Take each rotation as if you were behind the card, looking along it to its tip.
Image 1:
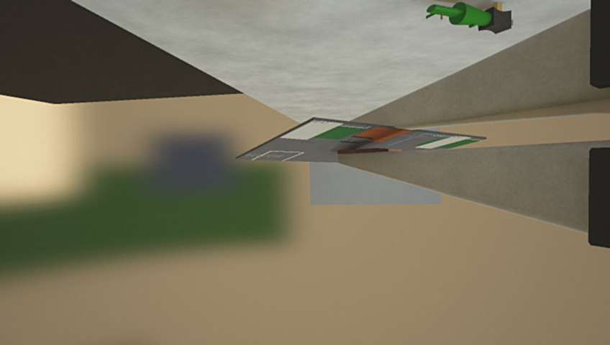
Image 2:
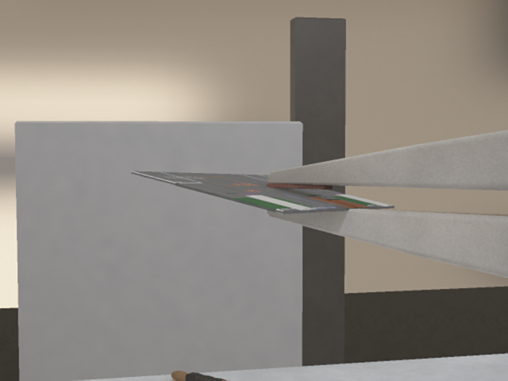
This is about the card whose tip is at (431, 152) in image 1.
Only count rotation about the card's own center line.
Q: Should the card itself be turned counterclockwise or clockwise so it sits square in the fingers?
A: Clockwise
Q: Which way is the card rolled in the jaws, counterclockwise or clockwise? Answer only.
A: Counterclockwise
